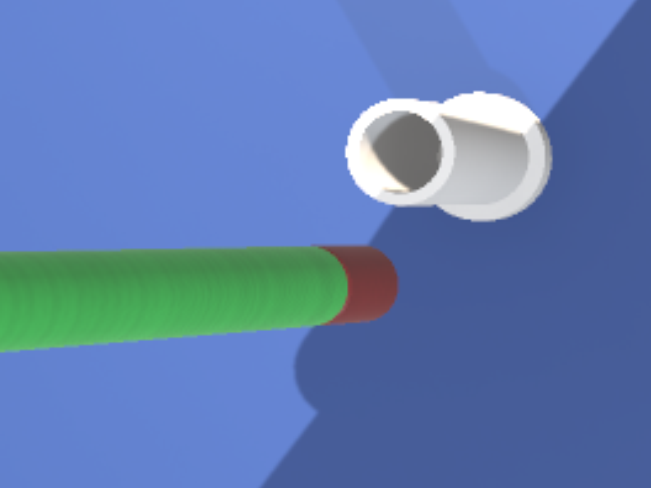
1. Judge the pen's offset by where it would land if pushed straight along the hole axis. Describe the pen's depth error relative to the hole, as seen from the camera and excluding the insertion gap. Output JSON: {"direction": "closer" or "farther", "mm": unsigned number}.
{"direction": "closer", "mm": 0.7}

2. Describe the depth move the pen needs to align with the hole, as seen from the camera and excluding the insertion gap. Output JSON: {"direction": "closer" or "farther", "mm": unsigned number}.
{"direction": "farther", "mm": 0.7}

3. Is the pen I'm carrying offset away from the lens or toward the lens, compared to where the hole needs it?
It's offset toward the lens.

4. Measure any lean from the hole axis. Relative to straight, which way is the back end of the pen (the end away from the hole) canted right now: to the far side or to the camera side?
Far side

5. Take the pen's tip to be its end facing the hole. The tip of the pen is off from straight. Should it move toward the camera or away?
away

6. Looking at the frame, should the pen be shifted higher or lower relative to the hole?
Higher

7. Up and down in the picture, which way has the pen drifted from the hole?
Down
